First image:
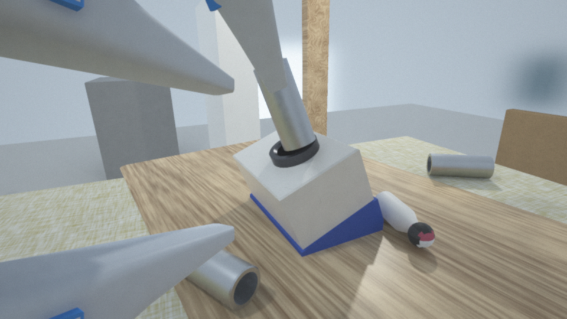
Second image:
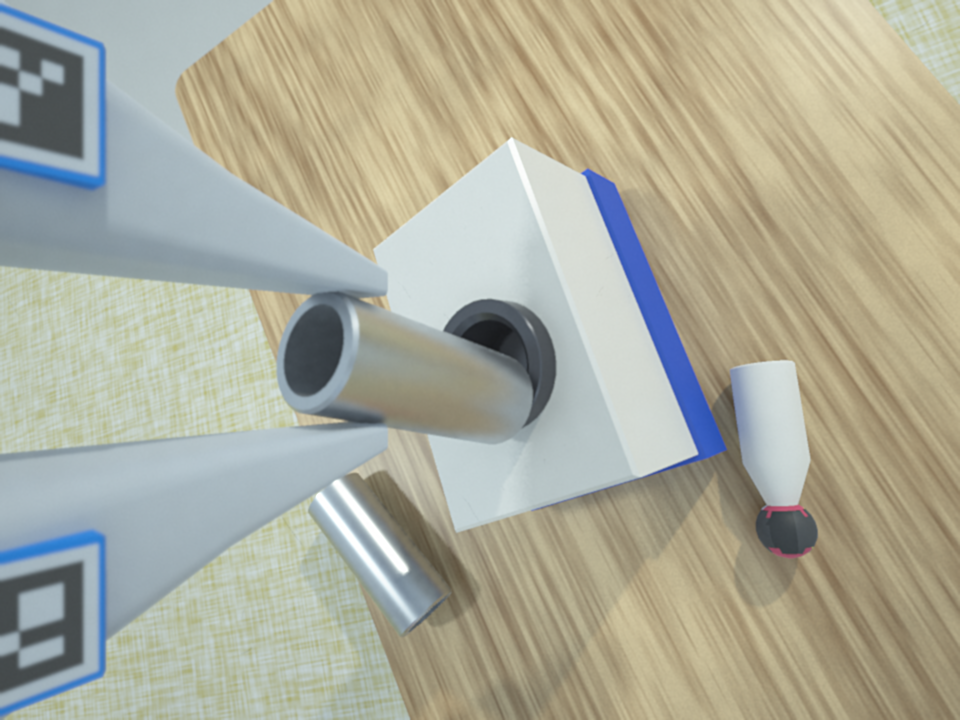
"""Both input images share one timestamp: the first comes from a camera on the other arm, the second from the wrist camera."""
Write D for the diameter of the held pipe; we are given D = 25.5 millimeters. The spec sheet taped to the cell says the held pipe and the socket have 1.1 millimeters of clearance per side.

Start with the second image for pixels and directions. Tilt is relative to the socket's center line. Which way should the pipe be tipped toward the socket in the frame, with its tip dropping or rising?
rising

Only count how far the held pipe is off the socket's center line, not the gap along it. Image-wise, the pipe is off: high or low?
Low

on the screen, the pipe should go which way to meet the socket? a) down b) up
b

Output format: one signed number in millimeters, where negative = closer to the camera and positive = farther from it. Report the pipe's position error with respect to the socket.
-5.4

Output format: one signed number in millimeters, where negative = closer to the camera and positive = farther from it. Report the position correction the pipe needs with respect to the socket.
5.4
